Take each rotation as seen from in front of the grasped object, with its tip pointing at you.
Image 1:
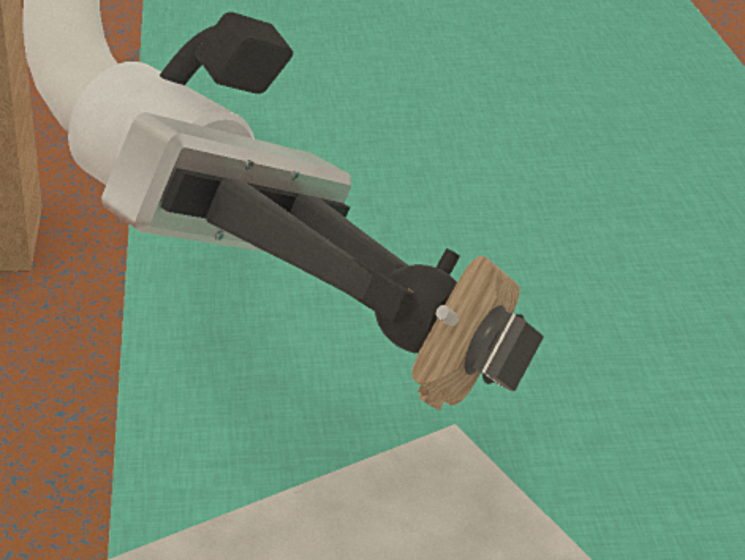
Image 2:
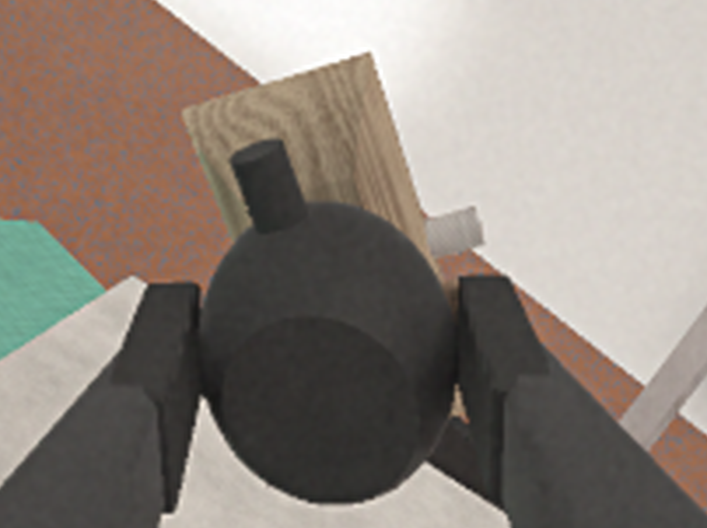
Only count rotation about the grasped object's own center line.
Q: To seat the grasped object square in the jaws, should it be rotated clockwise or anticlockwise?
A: Anticlockwise
